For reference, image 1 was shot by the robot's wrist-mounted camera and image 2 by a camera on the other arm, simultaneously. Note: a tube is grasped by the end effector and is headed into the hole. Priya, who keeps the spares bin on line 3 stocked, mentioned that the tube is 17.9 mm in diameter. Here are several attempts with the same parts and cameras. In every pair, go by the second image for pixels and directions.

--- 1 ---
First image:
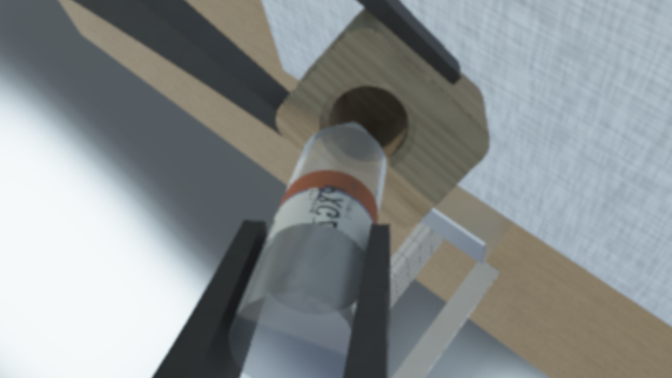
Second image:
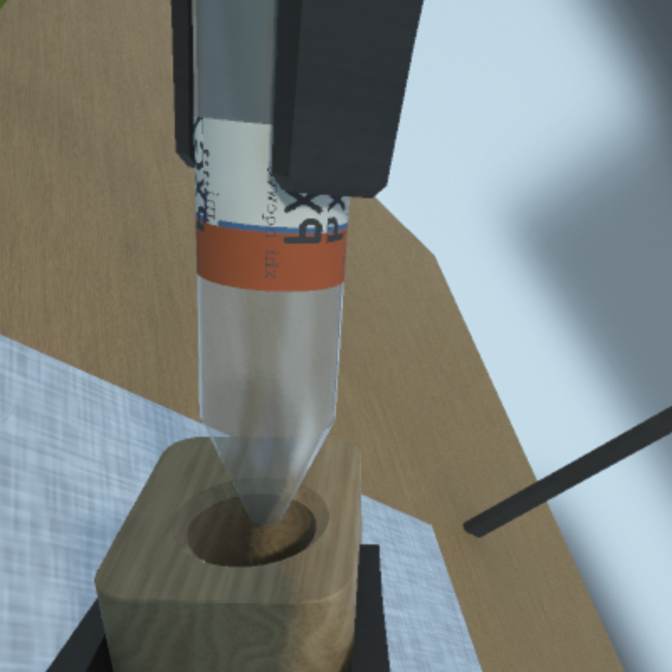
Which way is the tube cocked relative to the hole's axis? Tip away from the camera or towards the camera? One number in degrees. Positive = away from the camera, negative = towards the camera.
-3
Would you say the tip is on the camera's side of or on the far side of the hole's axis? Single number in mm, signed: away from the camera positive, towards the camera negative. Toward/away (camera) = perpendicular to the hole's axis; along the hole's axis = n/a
-3
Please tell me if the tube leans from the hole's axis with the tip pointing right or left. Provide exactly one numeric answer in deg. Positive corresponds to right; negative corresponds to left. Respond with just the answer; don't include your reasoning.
-5
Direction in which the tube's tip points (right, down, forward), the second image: [-0.08, 0.92, 0.39]

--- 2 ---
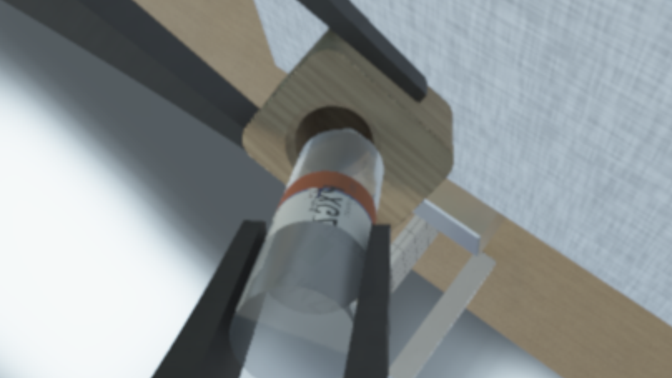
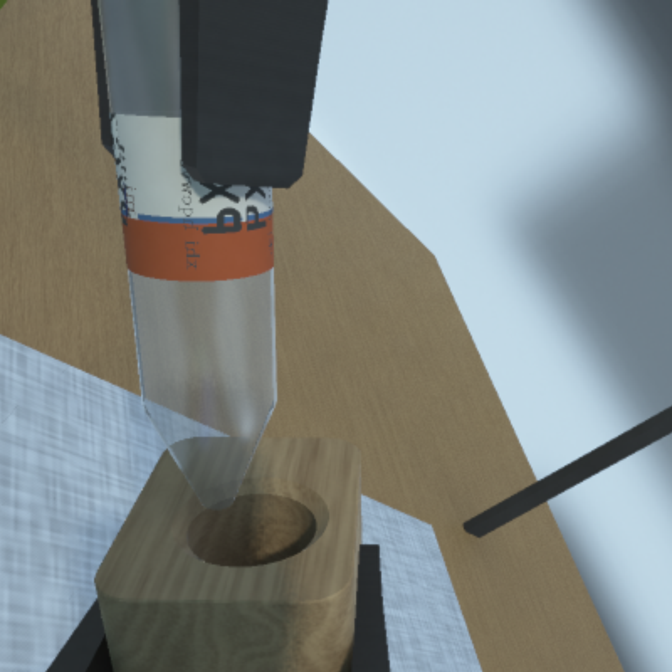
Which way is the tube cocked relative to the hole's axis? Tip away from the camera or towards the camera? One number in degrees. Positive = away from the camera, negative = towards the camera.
-2
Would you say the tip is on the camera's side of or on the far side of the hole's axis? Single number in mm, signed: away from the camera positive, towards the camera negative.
2
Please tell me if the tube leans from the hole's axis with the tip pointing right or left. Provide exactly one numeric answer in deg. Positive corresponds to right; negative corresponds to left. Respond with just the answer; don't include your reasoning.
-2
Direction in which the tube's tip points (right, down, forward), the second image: [-0.04, 0.91, 0.42]

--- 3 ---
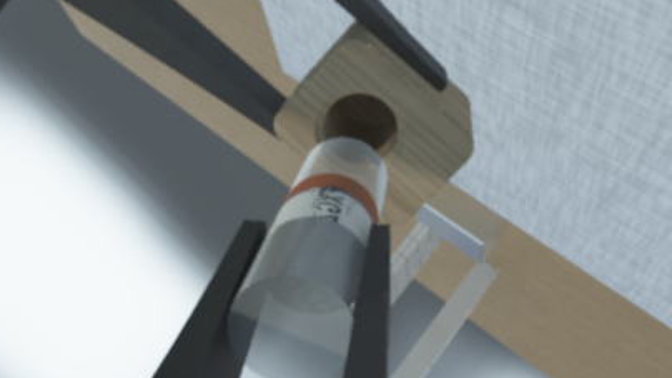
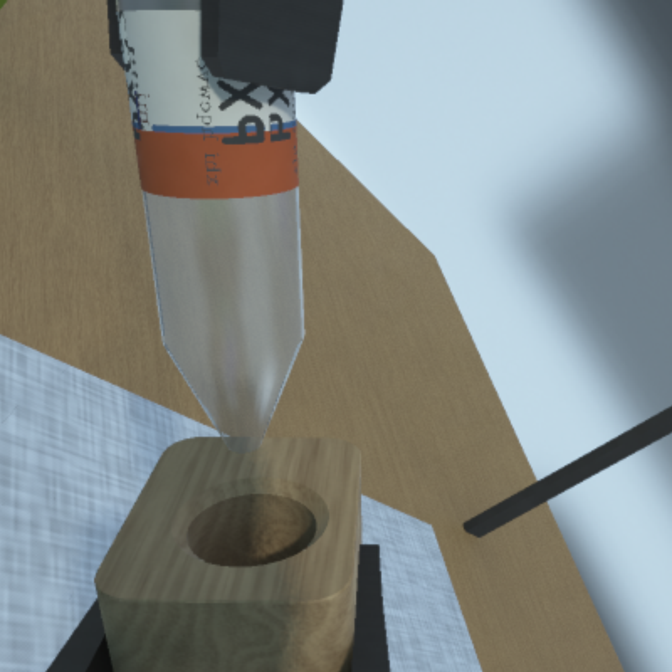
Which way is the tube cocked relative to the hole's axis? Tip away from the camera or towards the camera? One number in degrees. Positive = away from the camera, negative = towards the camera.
0
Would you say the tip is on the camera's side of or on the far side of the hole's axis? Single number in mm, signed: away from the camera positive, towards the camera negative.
0
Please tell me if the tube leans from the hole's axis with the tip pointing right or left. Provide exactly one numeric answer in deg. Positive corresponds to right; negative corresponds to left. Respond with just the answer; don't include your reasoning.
0
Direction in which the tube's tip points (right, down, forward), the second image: [-0.01, 0.89, 0.46]

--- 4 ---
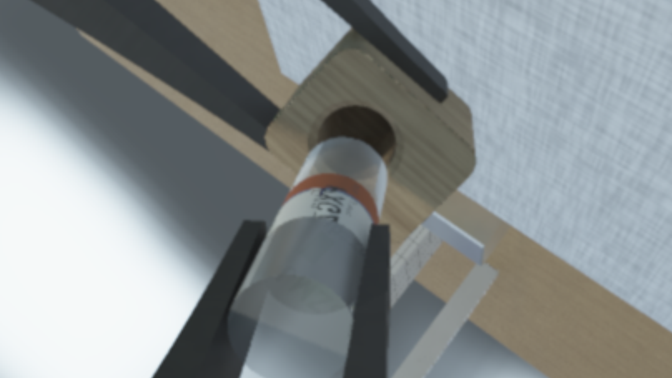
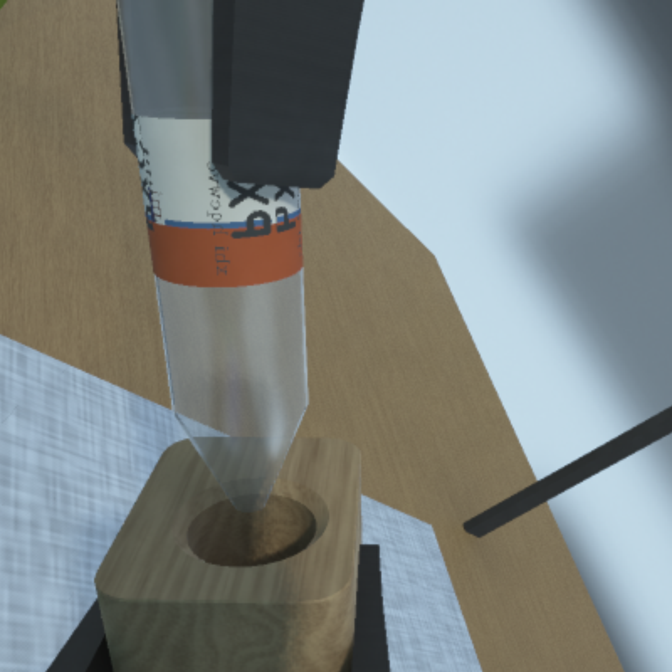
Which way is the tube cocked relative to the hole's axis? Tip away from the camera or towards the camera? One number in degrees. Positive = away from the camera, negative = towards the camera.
0
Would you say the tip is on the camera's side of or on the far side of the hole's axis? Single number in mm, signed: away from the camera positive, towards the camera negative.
0
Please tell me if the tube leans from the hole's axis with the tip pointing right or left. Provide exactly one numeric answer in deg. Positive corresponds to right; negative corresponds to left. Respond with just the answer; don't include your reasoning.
0
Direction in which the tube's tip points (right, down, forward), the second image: [-0.01, 0.89, 0.46]

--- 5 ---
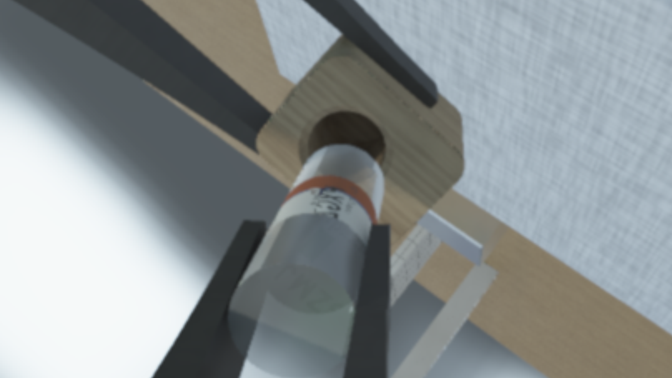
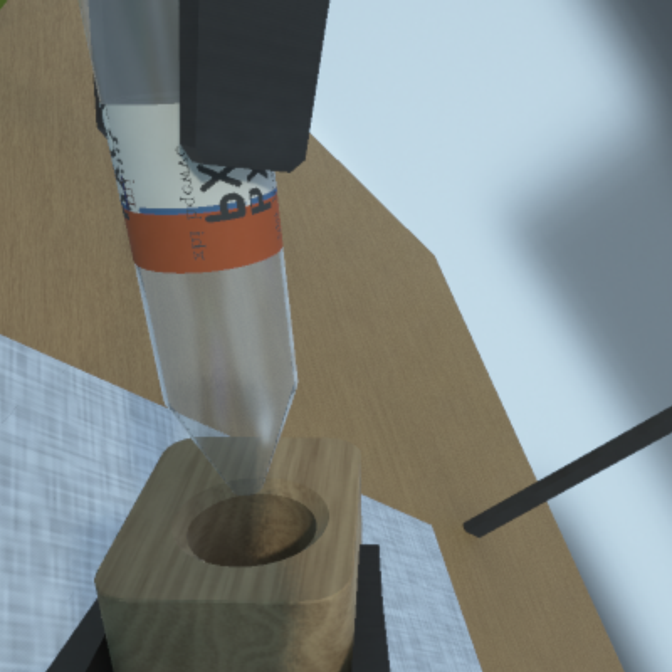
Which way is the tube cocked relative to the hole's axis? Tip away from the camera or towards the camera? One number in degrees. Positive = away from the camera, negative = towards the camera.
1
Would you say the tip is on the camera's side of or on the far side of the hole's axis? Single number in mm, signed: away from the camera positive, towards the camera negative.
2
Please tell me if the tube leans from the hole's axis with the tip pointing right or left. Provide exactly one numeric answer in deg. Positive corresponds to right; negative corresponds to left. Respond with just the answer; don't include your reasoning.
3
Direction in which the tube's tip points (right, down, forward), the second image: [0.05, 0.87, 0.48]

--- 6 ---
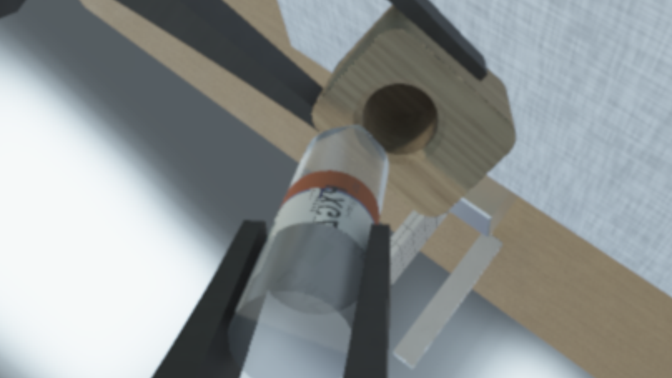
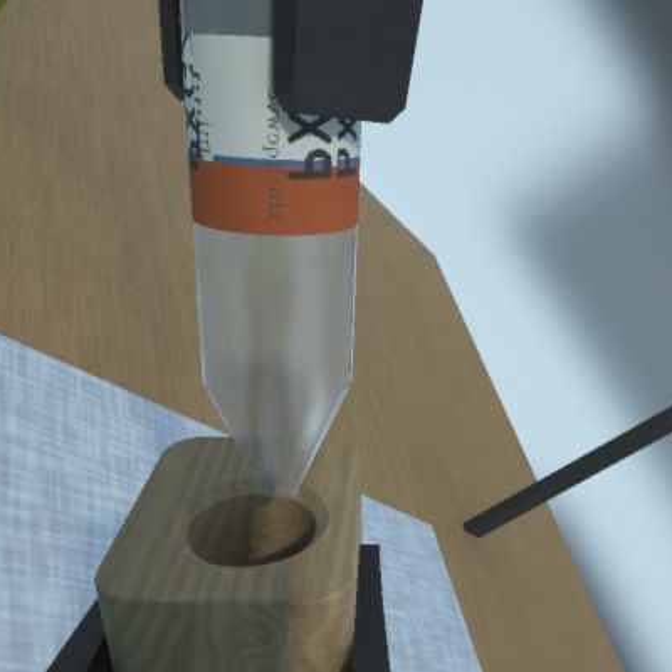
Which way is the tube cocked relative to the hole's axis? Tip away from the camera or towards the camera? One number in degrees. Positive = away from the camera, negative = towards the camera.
-1
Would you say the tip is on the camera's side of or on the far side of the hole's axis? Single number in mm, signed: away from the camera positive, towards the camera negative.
-9
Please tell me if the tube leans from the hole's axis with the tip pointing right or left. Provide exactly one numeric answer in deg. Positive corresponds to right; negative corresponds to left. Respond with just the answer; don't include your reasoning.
-3
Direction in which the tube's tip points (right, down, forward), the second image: [-0.05, 0.90, 0.43]
